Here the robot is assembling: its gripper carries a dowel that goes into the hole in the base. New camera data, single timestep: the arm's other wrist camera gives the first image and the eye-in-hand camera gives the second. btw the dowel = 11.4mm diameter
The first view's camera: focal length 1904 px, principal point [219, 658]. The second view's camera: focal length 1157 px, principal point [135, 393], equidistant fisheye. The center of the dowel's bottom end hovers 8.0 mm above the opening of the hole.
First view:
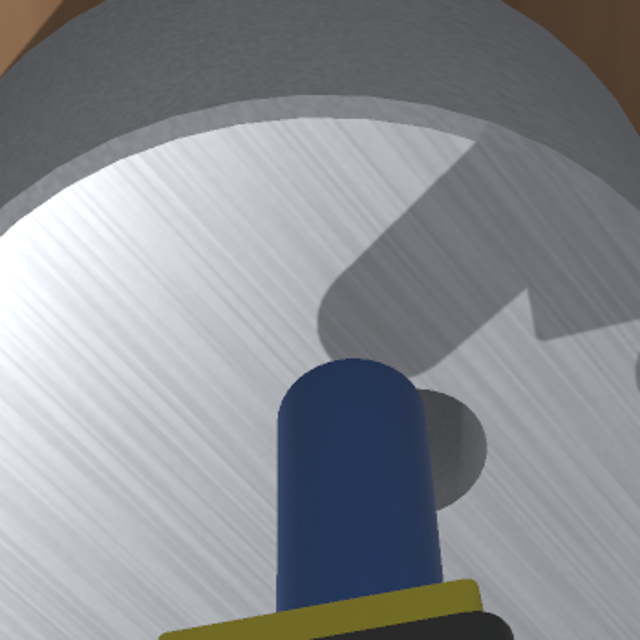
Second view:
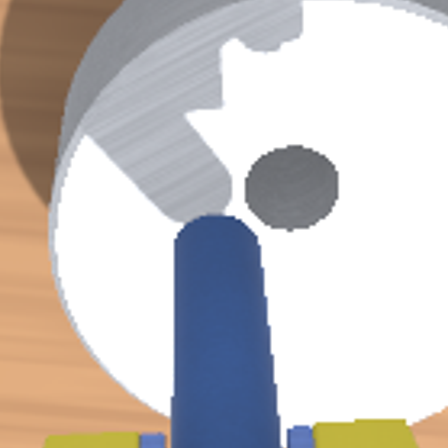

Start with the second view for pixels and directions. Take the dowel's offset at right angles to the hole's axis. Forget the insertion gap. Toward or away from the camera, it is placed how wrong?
Too far away from the camera
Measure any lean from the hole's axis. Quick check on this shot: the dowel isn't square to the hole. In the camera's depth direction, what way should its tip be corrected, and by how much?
Away from the camera, 2°
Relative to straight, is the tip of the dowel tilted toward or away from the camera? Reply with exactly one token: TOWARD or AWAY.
TOWARD
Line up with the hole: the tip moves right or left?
Right
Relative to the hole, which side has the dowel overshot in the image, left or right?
Left
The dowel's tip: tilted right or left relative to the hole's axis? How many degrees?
Right, 1°
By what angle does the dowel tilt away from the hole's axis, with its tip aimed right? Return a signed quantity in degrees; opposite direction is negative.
1
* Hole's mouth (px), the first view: [408, 454]
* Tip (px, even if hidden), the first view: [351, 413]
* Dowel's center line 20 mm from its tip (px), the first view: [359, 572]
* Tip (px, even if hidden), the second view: [216, 246]
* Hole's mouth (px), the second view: [292, 189]
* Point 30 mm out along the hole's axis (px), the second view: [320, 316]
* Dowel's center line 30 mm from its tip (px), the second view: [224, 399]
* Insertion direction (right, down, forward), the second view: [0.01, -0.62, 0.79]
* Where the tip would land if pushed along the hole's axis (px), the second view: [213, 215]
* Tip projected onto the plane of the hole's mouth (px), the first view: [344, 357]
